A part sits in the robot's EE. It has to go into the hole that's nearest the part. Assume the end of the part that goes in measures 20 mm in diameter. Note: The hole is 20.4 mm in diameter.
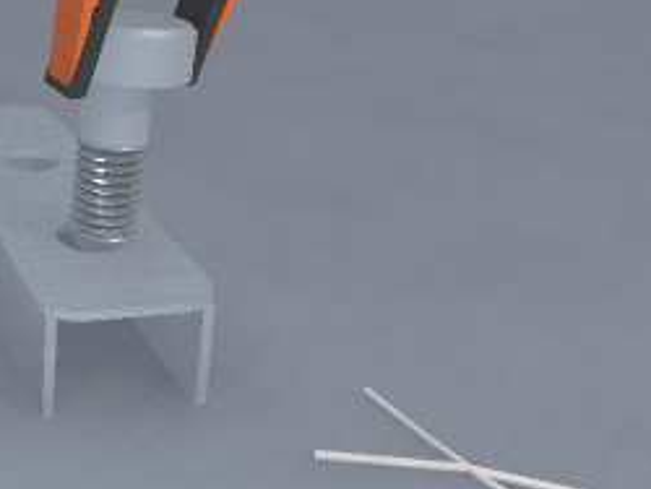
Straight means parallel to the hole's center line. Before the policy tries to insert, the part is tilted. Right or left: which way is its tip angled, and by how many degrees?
Left, 4 degrees
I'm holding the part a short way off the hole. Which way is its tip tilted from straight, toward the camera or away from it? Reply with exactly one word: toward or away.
toward
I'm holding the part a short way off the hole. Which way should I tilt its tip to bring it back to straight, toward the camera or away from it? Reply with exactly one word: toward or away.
away
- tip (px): (100, 231)
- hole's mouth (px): (90, 236)
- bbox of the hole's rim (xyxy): [55, 221, 125, 252]
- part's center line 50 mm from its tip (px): (120, 69)
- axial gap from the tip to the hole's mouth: 3.4 mm
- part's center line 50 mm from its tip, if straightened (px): (109, 72)
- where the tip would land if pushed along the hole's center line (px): (100, 241)
